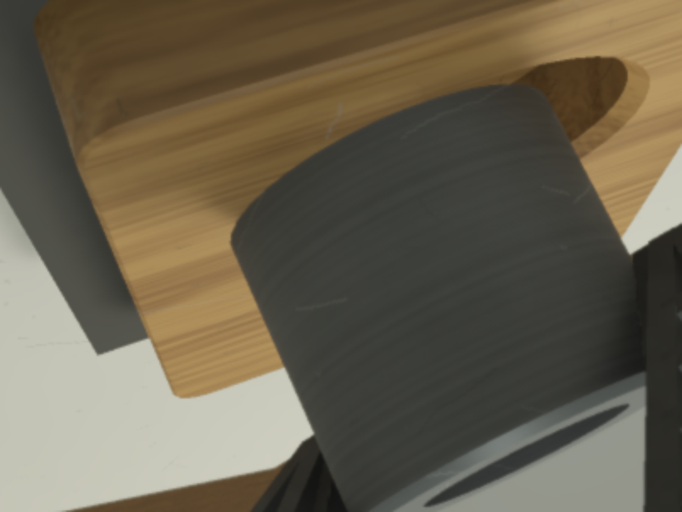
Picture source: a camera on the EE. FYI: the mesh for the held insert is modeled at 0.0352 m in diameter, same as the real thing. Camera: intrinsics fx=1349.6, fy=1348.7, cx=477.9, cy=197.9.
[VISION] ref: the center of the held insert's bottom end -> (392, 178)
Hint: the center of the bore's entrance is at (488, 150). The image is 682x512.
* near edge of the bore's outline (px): (471, 94)
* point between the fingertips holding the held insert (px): (503, 360)
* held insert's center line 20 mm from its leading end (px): (478, 354)
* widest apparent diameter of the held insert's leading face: 349 px
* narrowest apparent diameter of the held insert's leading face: 105 px
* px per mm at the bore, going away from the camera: 2.9
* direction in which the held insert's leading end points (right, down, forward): [-0.43, -0.86, 0.26]
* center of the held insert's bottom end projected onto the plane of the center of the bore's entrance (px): (381, 150)
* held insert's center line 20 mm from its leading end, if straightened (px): (464, 359)

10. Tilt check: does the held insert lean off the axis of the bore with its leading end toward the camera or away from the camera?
toward

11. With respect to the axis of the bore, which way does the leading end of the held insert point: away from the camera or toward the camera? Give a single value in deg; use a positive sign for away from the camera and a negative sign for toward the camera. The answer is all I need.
-2

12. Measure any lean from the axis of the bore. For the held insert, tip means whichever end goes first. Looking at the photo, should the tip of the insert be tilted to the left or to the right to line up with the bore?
To the right.

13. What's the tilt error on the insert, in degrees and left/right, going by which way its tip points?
4° left

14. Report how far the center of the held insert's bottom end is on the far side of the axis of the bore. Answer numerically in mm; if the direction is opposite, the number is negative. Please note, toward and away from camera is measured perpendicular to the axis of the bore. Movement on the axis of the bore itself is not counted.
-13

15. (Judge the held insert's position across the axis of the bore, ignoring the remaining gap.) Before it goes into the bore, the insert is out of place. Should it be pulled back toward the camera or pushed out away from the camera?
Pushed out

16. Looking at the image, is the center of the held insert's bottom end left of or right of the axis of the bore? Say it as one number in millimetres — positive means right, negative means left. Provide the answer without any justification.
-10
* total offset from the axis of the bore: 17 mm
